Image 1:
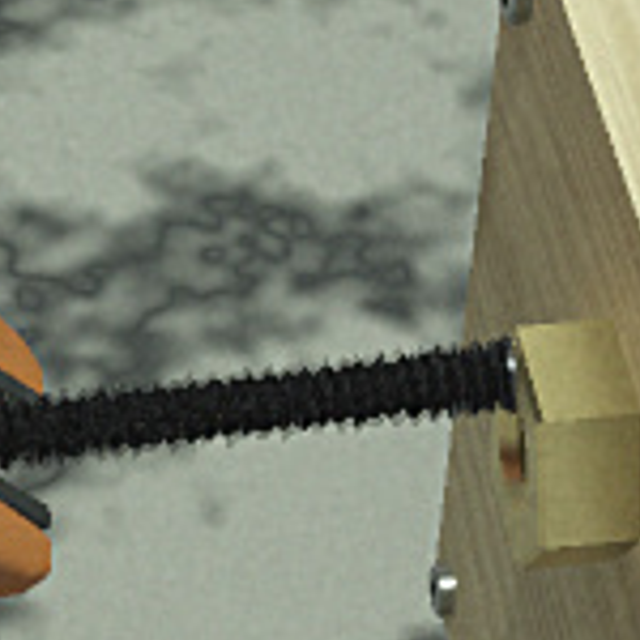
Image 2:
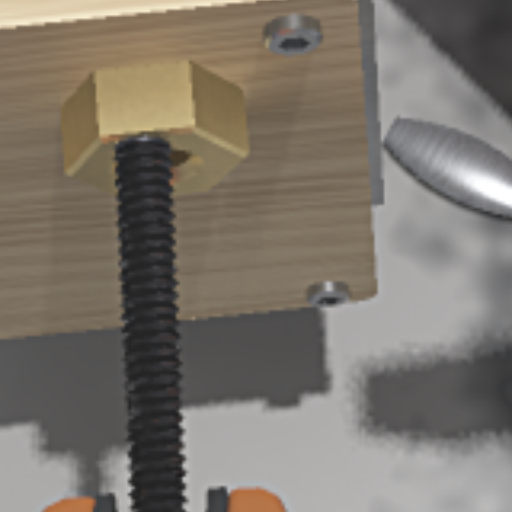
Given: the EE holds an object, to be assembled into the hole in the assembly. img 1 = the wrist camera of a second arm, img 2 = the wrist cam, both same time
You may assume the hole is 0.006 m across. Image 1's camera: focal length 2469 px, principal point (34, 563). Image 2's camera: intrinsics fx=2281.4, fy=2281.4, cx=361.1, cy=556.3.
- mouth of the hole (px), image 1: (512, 451)
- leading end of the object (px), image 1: (513, 374)
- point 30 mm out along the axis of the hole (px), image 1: (35, 496)
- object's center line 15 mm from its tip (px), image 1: (266, 403)
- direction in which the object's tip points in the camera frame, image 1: [0.99, -0.11, -0.08]
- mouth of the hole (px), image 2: (157, 167)
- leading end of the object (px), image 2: (142, 143)
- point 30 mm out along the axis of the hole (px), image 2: (186, 503)
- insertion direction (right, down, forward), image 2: [-0.10, -0.97, 0.22]
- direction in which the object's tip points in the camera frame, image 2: [-0.06, -0.99, 0.13]
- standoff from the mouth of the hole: 0.5 mm
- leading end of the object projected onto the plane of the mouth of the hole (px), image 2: (142, 138)
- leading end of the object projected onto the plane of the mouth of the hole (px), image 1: (521, 373)
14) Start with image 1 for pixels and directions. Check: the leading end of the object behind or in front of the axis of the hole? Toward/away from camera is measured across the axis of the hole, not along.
in front
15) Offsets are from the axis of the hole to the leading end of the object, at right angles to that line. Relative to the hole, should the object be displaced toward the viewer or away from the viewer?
Away from the viewer
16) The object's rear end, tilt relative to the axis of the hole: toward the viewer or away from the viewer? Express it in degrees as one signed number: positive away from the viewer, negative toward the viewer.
5
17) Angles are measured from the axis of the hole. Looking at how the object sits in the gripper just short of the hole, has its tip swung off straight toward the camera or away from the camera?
Its tip has swung 5° toward the camera.
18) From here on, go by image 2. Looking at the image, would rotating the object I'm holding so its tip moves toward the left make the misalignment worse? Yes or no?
No
